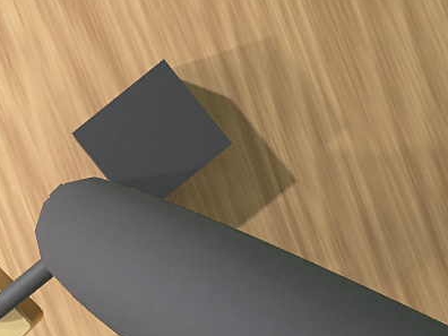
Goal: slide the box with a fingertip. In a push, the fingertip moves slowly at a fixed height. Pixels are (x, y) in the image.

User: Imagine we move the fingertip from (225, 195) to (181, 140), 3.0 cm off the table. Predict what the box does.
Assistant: It slides, and turns counterclockwise by about 15° (seen from above).

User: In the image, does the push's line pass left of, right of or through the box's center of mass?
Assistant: Right of it

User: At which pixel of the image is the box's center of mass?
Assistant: (150, 141)
